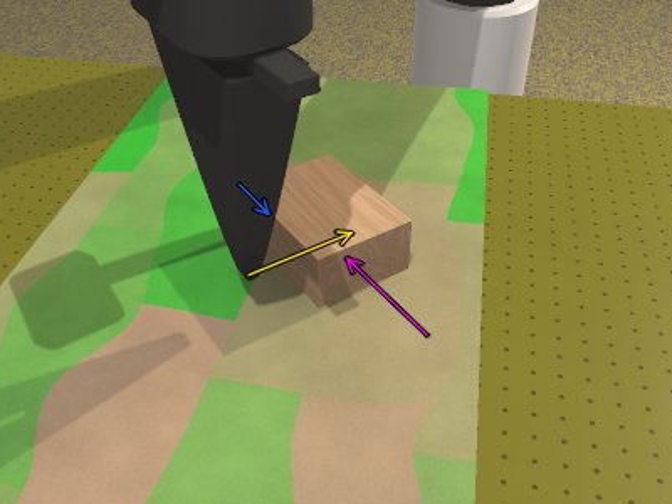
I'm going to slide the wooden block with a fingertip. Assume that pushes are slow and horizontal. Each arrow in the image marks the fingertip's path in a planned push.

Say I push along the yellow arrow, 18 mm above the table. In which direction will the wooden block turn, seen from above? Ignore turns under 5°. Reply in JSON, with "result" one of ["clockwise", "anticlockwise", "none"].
{"result": "anticlockwise"}
